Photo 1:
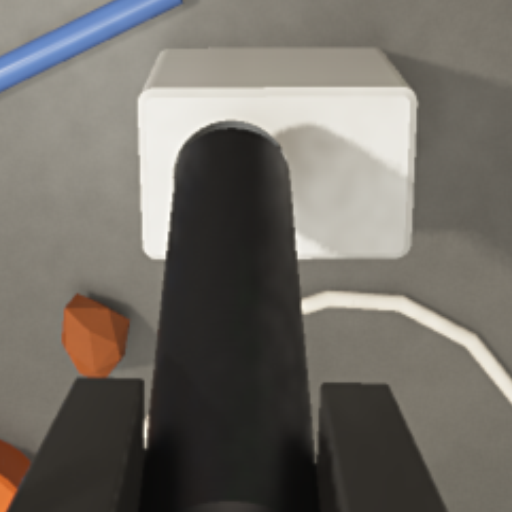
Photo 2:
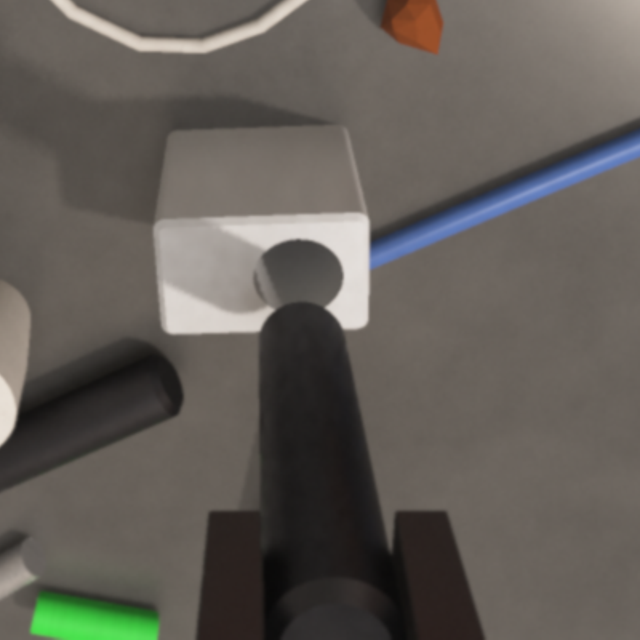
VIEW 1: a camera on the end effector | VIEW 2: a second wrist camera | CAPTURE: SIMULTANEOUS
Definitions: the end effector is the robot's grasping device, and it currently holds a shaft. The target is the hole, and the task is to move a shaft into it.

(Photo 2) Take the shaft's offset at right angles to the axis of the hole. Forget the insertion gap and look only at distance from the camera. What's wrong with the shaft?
Too far from the camera.
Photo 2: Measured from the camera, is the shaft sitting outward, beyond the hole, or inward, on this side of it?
Outward
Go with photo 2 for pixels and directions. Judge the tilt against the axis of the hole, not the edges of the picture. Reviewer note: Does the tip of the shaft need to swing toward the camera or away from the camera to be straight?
The tip needs to swing 12° toward the camera.
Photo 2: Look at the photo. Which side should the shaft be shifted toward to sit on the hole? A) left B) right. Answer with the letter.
B
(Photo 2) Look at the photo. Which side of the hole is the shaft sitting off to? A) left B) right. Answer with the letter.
A
